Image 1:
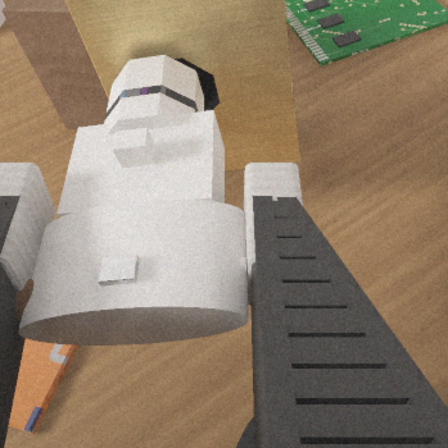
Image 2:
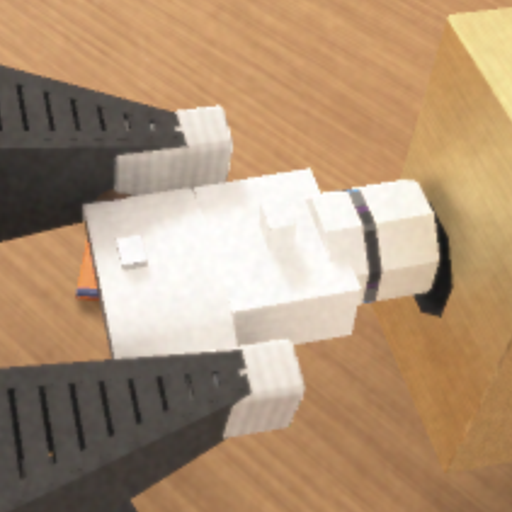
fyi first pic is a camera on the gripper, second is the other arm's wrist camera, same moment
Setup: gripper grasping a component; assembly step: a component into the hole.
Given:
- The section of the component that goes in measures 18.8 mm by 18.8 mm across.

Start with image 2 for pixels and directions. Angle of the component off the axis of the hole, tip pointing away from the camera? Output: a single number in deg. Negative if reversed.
-2.6
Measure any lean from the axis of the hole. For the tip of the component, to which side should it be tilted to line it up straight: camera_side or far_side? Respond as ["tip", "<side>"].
["tip", "far_side"]
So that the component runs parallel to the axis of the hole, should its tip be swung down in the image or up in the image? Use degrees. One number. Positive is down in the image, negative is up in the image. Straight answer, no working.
+1.3
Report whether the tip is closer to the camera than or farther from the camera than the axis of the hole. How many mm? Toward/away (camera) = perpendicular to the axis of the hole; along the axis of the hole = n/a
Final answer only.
Closer, 1.4 mm
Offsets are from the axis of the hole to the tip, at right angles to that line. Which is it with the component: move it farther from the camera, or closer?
Move it farther from the camera, 1.4 mm.
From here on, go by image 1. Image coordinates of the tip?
[159, 88]
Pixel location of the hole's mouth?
[174, 94]
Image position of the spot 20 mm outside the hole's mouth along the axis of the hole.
[168, 159]
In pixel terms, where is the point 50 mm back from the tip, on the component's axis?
[133, 300]
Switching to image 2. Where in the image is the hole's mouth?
[425, 258]
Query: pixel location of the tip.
[415, 235]
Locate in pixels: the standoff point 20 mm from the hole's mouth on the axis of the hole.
[313, 275]
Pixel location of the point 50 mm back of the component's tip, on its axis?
[126, 284]
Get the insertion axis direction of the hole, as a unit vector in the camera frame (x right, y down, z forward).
[0.98, -0.15, 0.14]
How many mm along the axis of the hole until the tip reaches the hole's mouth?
1.7 mm
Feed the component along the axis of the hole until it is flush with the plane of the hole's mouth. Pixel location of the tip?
[425, 233]
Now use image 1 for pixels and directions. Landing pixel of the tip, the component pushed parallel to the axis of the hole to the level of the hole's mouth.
[160, 83]
